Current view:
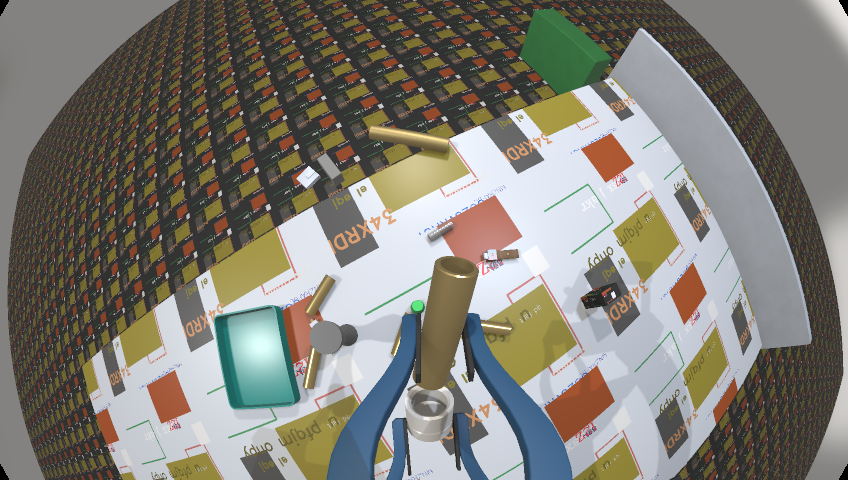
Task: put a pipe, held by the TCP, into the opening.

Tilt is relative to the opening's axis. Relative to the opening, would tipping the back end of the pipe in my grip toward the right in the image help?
No

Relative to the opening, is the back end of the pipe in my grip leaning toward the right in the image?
Yes
